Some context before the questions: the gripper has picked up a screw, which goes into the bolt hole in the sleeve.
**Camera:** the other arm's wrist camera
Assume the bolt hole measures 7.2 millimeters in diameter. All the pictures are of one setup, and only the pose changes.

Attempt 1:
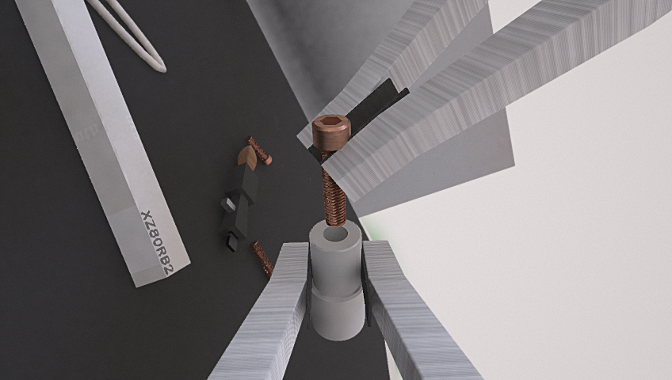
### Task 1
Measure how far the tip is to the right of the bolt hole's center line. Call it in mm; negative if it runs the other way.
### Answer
+0.2
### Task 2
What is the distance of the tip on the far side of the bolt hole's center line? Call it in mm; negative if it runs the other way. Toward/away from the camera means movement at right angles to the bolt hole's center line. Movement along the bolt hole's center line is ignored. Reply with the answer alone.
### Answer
+0.1
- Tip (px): (335, 221)
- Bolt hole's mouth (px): (335, 233)
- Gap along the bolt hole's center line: 4.4 mm

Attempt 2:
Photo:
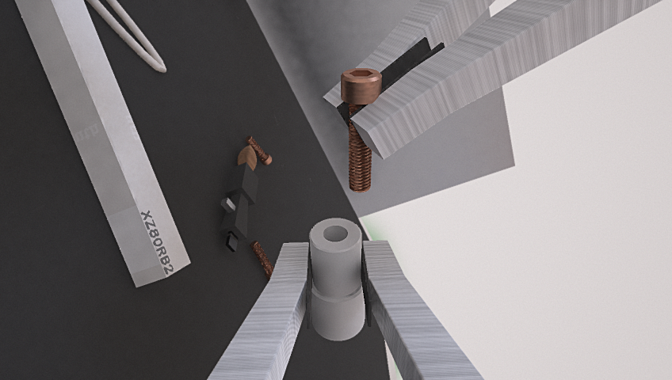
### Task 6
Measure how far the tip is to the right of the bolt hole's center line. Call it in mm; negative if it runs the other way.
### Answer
+6.9
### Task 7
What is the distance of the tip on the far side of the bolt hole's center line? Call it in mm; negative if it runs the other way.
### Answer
+1.2
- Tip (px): (359, 186)
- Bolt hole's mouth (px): (335, 233)
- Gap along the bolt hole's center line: 15.3 mm

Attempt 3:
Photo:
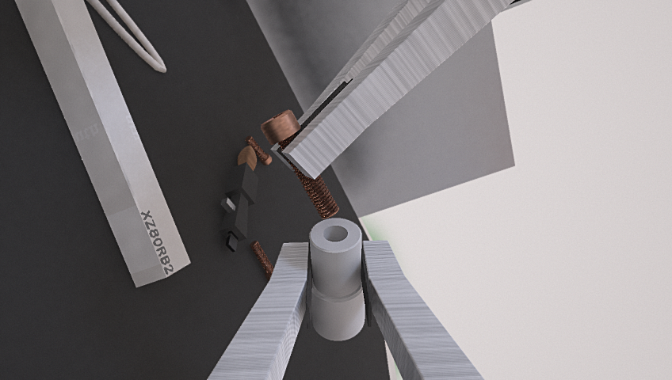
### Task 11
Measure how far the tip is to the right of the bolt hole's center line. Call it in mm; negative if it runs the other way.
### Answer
-1.3
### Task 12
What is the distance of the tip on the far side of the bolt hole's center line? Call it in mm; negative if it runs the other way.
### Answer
+1.6
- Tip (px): (330, 213)
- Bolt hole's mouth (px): (335, 233)
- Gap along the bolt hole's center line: 6.2 mm
